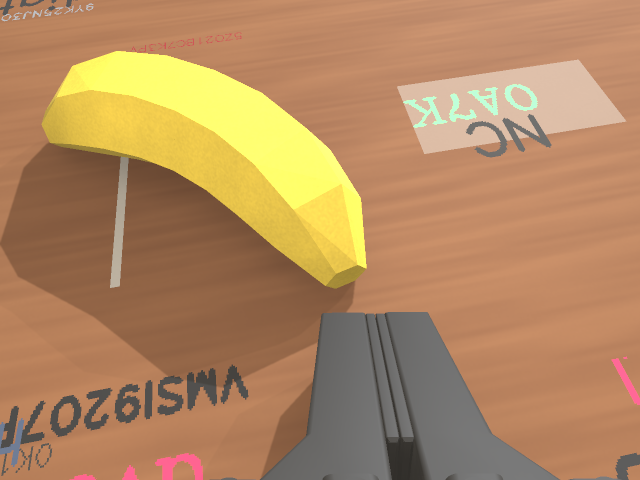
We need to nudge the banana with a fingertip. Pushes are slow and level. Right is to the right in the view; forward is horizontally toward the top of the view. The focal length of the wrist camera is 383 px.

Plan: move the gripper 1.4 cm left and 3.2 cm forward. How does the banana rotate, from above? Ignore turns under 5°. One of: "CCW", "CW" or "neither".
CCW
